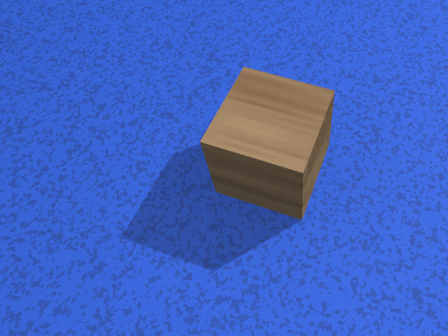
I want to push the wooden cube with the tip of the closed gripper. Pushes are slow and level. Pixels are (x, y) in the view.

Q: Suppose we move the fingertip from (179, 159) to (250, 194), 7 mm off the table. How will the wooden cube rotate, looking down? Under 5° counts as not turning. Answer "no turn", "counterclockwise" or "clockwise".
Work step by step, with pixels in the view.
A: In the view, it goes mostly right.
The center of mass is at (272, 143). Projected to the push's height, it's at (274, 159).
The push's line passes below the center of mass.
Pushing right, below the center of mass, turns it counterclockwise.
Answer: counterclockwise
